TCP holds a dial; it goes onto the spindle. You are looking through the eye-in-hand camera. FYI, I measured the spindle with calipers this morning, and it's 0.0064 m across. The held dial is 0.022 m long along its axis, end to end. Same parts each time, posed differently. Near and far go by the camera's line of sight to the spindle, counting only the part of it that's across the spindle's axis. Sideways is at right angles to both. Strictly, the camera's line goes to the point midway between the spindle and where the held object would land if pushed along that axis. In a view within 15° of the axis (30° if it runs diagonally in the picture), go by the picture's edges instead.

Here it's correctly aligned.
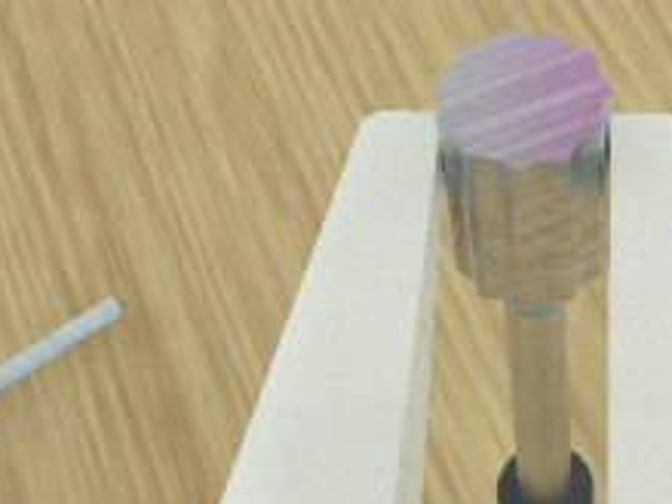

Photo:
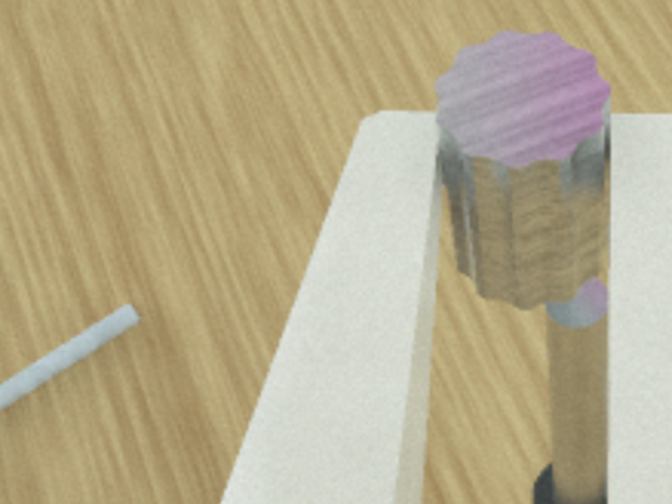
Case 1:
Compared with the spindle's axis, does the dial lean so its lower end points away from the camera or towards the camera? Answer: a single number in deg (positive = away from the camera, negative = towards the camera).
0.0
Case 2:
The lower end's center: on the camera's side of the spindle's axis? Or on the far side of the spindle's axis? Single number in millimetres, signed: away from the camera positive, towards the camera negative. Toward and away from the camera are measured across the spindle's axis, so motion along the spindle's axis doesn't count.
1.5
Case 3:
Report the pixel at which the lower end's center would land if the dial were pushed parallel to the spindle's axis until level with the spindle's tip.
(533, 288)

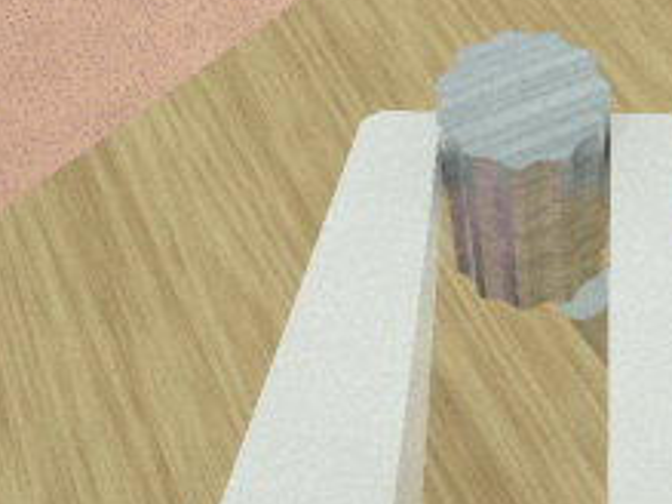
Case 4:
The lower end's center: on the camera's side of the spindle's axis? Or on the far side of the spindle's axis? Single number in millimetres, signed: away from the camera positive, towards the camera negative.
-1.3
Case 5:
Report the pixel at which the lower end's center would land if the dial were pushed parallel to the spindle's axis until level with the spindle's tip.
(581, 307)
